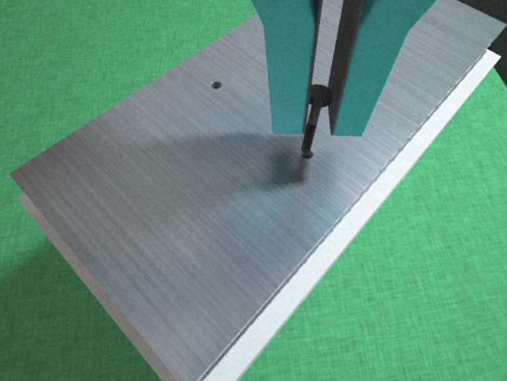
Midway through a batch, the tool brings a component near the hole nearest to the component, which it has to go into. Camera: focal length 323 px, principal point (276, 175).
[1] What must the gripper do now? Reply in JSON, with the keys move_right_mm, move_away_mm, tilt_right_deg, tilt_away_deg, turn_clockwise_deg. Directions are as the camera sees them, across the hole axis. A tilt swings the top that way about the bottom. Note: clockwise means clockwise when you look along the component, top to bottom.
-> {"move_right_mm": 0.7, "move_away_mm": -0.2, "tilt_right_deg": -2, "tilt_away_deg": -10, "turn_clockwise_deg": 0}
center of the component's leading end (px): (305, 149)
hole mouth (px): (307, 153)
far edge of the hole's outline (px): (308, 149)
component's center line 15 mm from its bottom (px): (314, 113)
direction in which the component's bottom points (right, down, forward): [-0.10, 0.62, 0.78]
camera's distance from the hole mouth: 10.4 cm
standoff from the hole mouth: 2 mm
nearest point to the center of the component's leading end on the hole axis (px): (307, 150)
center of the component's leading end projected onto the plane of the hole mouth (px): (305, 152)
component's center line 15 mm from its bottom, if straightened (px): (311, 119)
